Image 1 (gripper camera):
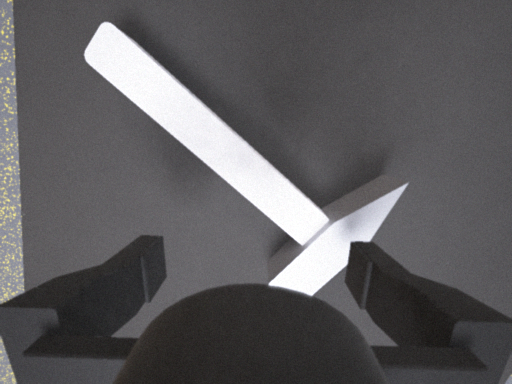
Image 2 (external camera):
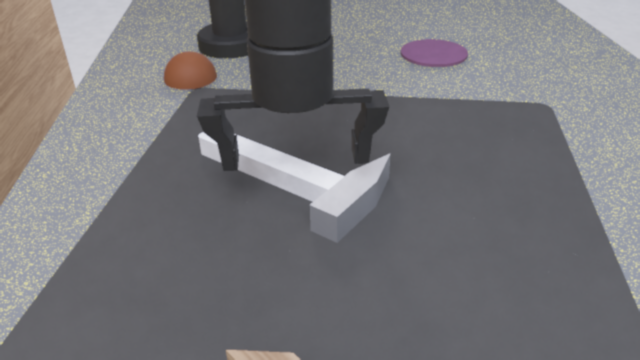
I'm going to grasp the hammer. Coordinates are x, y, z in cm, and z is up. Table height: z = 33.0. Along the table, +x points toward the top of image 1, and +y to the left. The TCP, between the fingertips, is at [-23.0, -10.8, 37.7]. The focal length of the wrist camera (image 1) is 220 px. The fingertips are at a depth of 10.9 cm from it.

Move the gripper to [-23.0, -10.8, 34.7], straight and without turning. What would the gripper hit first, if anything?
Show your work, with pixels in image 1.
Path of the gripper's tip: [255, 259] to [256, 232]
Height above the table: 4.7 cm to 1.7 cm
After 2.3 cm, a finger hits the hammer at [335, 223].
Answer: The hammer
